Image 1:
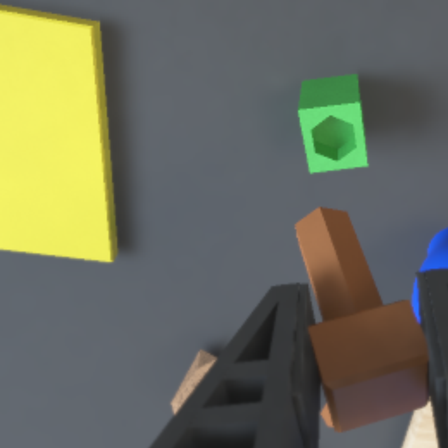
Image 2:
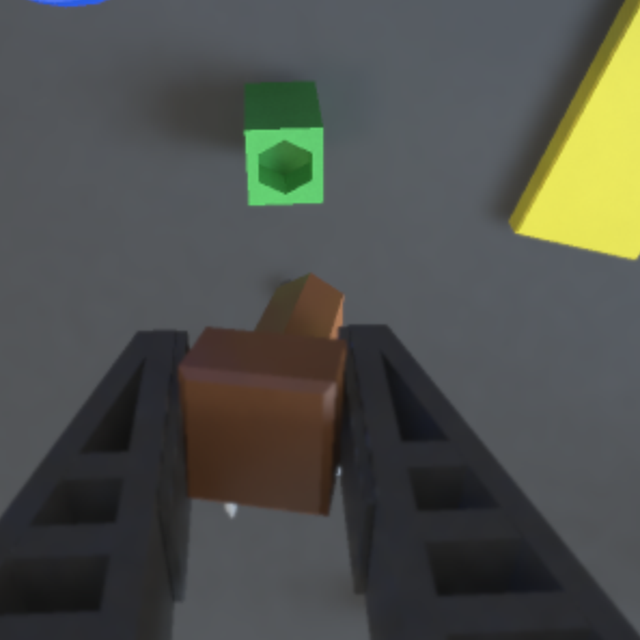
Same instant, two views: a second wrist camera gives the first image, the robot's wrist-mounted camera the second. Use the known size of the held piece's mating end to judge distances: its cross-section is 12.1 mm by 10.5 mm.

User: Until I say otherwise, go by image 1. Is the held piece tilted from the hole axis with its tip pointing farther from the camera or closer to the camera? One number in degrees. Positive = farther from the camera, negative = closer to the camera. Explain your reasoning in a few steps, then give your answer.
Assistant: Tip at [322, 228]
30 mm back along its center line: [365, 351]
If it were straight, that would be at [319, 324]
The difference has a component of 33.4 px farther from the camera
At about 4.63 px/mm, that's 33.4 / 4.63 = 7.2 mm
Its back end leans asin(7.2 / 30) = 14° that way, so its tip points closer to the camera
=> -14
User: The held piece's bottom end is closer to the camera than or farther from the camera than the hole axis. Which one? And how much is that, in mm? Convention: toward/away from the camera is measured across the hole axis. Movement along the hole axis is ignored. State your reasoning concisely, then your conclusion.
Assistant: Image 1: tip at [322, 228], hole at [333, 138]
Image 2: tip at [309, 308], hole at [285, 167]
Let g be the gap along the axis, d the offset away from image 1's camera, and s the offset to the right in image 1
s ≈ -2.0 mm
In image 1 it looks 17.3 mm out along the axis: 0.38 g + 0.93 d + 0.01 s = 17.3
In image 2 it looks 22.0 mm out along the axis: 0.48 g - 0.85 d - 0.2 s = 22.0
Solving: g = 45.2 mm, d = 0.1 mm
=> farther, 0.1 mm
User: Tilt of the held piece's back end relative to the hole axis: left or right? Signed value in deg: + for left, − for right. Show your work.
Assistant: Tip at [322, 228]
30 mm back along its center line: [365, 351]
If it were straight, that would be at [319, 324]
The difference has a component of 47.9 px right
At about 6.09 px/mm, that's 47.9 / 6.09 = 7.9 mm
Its back end leans asin(7.9 / 30) = 15° that way, so its tip points left
=> -15
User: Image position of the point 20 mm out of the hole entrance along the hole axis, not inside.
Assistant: [333, 172]
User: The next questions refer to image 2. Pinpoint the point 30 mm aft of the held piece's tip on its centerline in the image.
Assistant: [271, 404]
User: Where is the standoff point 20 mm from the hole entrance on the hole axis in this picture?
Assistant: [289, 221]
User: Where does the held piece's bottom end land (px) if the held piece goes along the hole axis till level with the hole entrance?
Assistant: [294, 168]
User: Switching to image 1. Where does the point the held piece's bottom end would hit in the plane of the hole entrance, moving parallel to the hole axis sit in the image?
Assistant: [326, 139]
